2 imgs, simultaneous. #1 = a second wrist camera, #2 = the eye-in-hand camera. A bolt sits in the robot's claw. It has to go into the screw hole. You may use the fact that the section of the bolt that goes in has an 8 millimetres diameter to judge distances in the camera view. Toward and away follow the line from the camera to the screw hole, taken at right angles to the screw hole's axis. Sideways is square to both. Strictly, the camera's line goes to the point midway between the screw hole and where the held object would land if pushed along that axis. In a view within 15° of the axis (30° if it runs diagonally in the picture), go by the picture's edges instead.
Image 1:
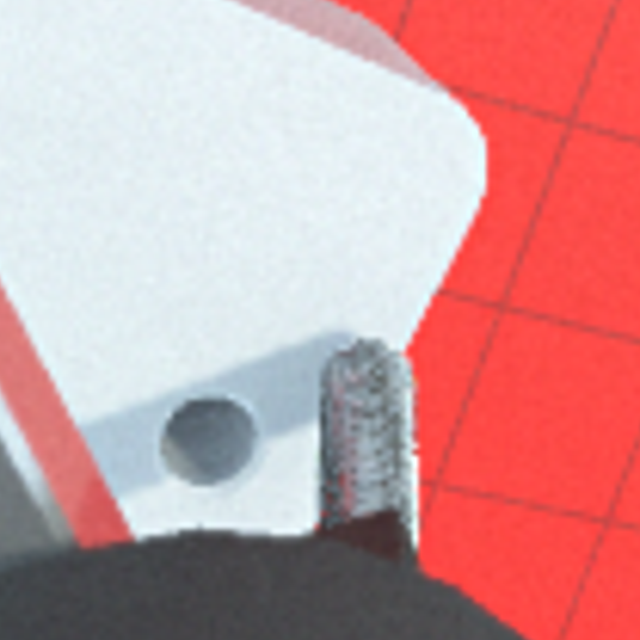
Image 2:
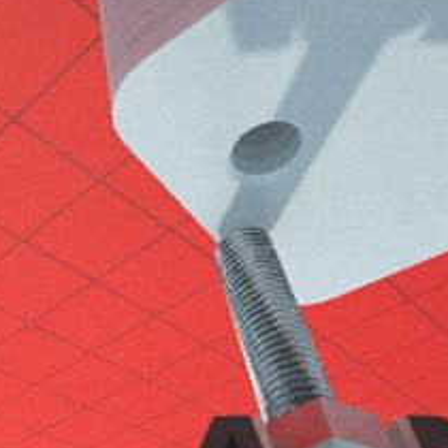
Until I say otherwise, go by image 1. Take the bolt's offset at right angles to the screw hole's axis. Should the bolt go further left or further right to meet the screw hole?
left
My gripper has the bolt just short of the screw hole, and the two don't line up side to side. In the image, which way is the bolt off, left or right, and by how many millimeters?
Right, 14.6 mm
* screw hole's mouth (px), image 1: [210, 446]
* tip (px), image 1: [367, 375]
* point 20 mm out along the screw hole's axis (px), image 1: [258, 557]
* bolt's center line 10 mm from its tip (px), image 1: [367, 441]
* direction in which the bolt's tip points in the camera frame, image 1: [0.00, -0.44, 0.90]
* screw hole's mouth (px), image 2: [267, 154]
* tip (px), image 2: [242, 248]
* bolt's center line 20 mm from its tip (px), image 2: [275, 343]
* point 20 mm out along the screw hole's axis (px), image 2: [298, 287]
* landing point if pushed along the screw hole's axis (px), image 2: [240, 235]
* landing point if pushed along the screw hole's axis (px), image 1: [361, 364]
